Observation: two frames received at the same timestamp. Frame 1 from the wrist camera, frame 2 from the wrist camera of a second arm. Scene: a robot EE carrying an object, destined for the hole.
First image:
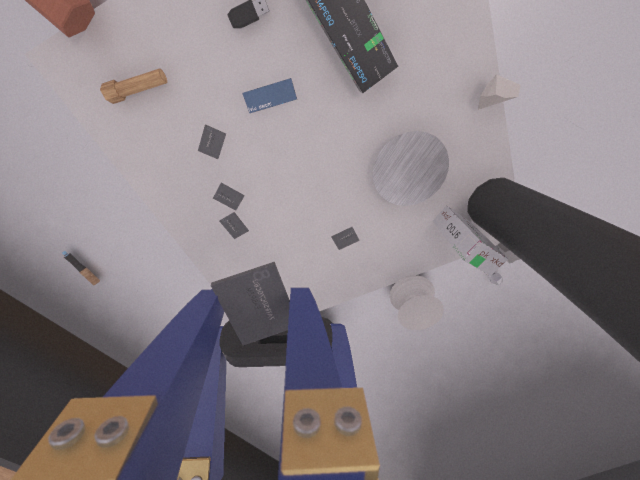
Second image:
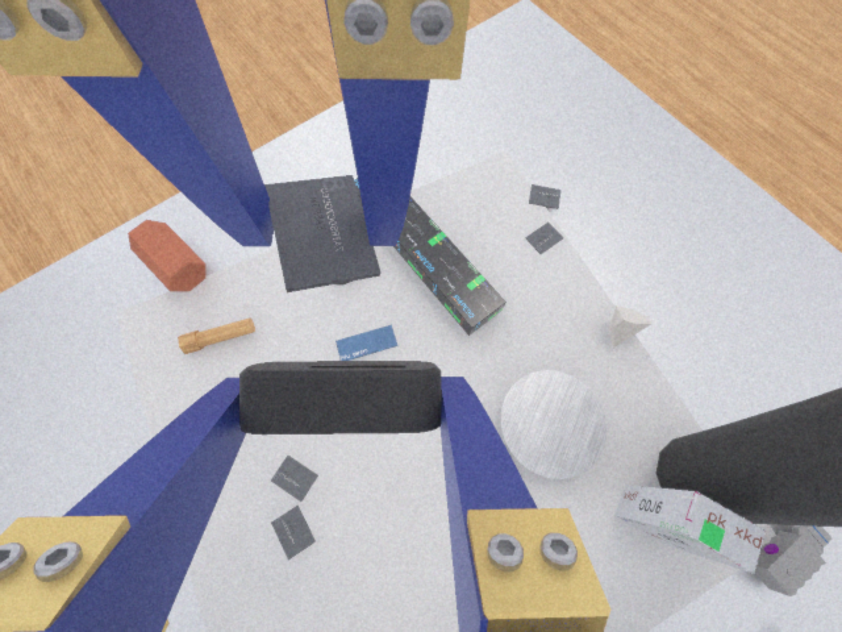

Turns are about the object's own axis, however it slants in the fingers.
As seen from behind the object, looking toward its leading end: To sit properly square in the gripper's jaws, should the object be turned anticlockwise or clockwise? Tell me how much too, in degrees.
clockwise, 9°
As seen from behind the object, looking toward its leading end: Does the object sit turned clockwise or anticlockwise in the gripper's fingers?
anticlockwise
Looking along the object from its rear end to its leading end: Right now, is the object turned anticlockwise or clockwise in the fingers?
anticlockwise
